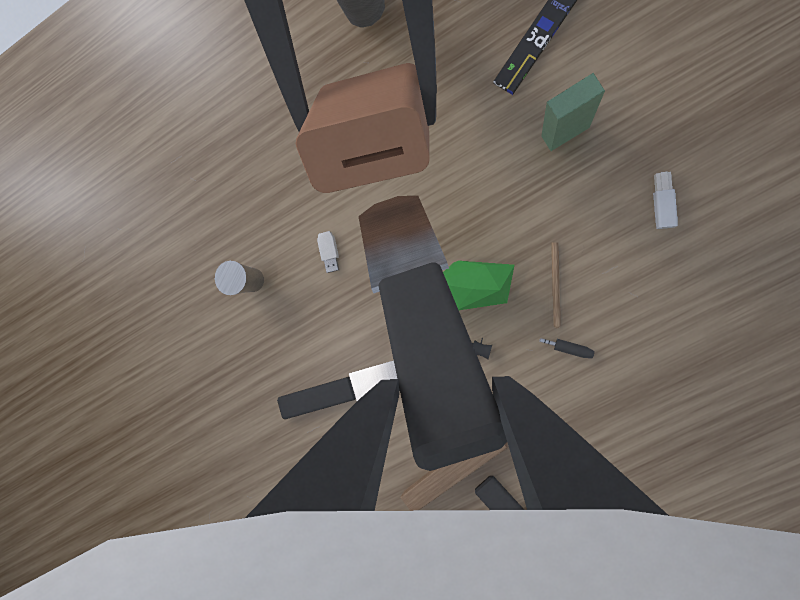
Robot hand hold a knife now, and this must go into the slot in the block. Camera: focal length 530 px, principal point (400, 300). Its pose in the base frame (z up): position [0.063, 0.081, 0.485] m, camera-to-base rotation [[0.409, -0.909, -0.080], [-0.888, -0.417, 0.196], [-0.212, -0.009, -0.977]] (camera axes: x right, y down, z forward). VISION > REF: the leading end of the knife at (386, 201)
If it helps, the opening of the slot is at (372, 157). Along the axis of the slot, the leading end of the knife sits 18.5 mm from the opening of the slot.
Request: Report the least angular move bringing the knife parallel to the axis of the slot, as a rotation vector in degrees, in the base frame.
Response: [-6, -7, -7]

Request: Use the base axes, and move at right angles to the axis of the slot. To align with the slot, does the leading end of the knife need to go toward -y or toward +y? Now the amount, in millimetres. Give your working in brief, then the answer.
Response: Move to the right ≈ -9.4 mm, along [0.26, -0.92, -0.28]
Move further from the camera ≈ -11.2 mm, along [-0.81, -0.05, -0.59]
y: -9.4 × -0.92 + -11.2 × -0.05 = 9.2 mm
Answer: +y, 9.2 mm

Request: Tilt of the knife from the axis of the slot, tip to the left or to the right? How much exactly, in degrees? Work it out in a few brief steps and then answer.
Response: Tip at (386, 201)
50 mm back along its center line: (402, 254)
If it were straight, that would be at (379, 264)
The difference has a component of 21.4 px to the right
At about 2.64 px/mm, that's 21.4 / 2.64 = 8.1 mm
Its tail end leans asin(8.1 / 50) = 9° that way, so its tip points to the left
Answer: Left, 9 degrees

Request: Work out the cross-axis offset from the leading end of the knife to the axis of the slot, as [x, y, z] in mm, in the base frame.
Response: [6.5, 9.3, 9.2]

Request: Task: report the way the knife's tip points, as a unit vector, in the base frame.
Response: [0.38, 0.52, -0.77]

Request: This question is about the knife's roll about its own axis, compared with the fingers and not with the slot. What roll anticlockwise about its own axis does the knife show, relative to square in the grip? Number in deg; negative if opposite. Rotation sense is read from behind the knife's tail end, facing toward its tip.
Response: 12

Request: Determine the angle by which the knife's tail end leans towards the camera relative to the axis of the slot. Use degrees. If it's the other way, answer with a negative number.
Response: 7

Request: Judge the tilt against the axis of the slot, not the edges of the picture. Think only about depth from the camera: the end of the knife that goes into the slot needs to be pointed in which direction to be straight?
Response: Toward the camera

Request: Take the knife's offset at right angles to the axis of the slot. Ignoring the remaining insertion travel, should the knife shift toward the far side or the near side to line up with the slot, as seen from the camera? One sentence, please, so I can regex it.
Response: It should shift toward the near side.

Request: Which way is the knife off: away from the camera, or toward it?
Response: away

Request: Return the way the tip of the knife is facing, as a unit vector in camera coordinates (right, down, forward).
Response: [-0.14, -0.55, 0.82]

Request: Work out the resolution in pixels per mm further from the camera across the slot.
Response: 2.0

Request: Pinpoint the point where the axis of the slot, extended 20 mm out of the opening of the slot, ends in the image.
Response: (368, 176)

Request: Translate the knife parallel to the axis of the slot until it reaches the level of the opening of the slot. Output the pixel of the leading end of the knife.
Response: (388, 182)
